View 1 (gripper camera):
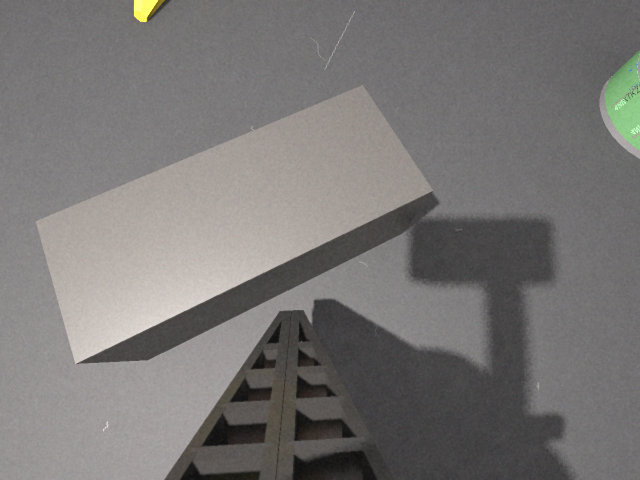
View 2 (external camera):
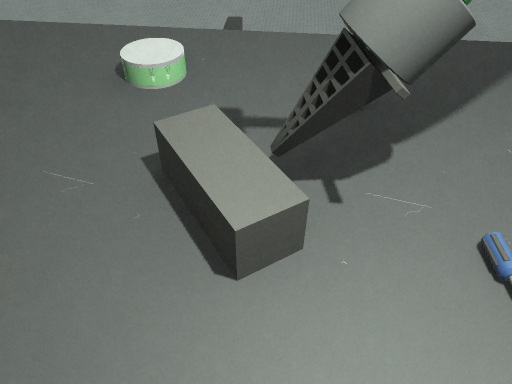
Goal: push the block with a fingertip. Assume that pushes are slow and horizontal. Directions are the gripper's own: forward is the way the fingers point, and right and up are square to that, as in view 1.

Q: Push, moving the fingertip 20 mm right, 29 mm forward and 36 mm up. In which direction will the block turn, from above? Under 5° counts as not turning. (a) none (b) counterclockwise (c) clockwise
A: b

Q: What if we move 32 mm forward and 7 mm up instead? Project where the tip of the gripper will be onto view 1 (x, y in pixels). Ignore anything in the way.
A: [293, 272]

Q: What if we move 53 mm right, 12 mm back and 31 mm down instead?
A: [417, 389]

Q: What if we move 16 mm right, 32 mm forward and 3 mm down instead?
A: [325, 287]

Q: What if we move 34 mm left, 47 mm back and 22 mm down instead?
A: [186, 463]

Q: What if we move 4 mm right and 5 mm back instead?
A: [300, 325]

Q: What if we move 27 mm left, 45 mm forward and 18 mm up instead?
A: [242, 245]

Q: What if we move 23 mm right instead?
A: [345, 316]
